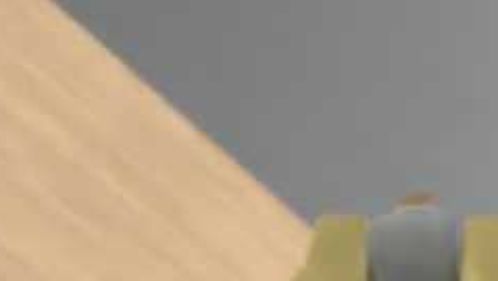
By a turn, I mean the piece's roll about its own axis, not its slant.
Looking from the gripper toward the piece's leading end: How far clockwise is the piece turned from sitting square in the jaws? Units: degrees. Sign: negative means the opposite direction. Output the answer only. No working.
-5

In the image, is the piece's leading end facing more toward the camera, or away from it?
away

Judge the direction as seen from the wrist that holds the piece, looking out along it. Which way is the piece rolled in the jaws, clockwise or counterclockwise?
counterclockwise
